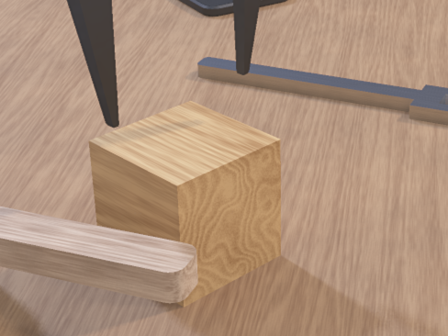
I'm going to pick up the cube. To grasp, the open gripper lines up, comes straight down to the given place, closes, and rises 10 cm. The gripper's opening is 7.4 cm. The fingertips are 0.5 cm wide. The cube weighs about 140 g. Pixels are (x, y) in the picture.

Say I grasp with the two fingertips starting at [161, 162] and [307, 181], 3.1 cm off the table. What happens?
It slips out as the fingers close.
